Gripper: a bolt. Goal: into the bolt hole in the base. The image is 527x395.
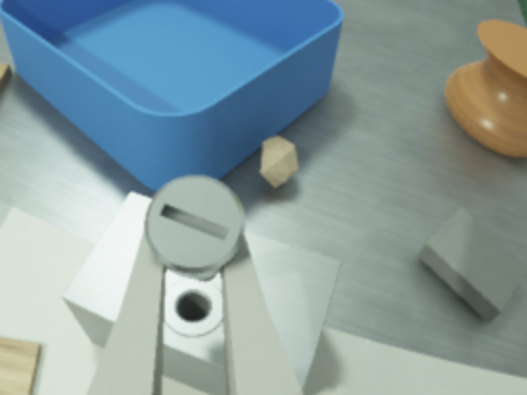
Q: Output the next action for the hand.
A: Tilt the bolt's top 2° right and 20° away from the camera, pivoting on its bottom. Shift the bolt 3.9 mm left and 0.6 mm towards the camera. Then guide it straight in.
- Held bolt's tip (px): [203, 266]
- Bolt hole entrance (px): [193, 305]
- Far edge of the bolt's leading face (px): [202, 250]
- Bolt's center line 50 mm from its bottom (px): [194, 224]
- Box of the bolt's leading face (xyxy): [187, 250, 219, 282]
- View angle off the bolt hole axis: 24°
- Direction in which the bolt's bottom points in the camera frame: [0.05, 0.39, 0.92]
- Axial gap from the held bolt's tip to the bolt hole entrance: 27.0 mm
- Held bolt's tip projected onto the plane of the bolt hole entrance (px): [204, 303]
